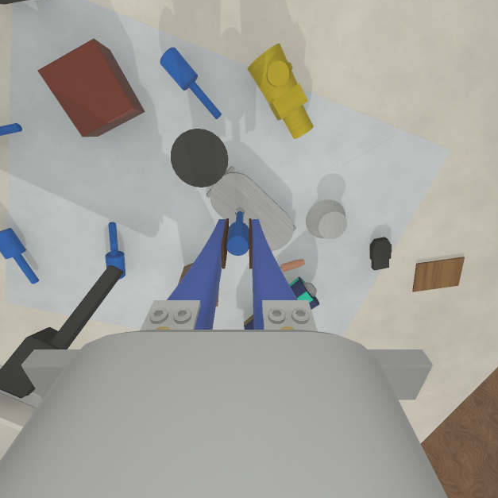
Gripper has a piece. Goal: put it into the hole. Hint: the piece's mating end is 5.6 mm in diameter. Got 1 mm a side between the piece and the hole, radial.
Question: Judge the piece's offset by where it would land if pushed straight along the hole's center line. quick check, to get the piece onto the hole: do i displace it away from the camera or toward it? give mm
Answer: toward the camera, 1.2 mm

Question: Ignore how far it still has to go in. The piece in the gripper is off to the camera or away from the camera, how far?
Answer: Away from the camera, 1.2 mm.

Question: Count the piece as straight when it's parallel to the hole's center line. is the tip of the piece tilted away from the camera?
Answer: no

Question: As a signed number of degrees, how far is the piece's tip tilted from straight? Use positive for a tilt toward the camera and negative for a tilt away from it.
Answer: +5°

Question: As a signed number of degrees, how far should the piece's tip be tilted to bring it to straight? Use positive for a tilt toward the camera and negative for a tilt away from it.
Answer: -5°

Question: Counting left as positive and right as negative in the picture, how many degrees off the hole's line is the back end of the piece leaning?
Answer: 4°

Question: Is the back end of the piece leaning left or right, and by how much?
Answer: Left, 4°

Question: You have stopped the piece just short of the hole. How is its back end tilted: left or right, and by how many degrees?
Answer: Left, 4°
